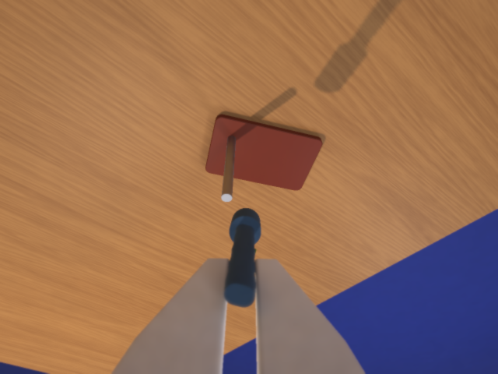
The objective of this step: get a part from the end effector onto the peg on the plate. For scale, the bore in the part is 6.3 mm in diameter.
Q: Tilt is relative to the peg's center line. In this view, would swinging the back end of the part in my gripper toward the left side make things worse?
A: Yes
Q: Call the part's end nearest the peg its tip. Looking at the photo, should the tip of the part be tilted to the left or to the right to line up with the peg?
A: To the left.
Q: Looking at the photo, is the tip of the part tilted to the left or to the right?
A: To the right.
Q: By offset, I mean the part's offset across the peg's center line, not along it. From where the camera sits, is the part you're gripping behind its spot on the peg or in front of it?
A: Behind
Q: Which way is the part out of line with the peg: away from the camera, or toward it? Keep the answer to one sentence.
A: It is out of line away from the camera.
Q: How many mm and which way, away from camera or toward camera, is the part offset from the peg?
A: 2.7 mm away from the camera.
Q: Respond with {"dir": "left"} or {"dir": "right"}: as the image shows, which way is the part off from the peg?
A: {"dir": "right"}
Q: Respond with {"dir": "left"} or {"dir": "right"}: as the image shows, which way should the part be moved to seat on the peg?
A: {"dir": "left"}
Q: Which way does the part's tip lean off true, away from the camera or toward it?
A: Away
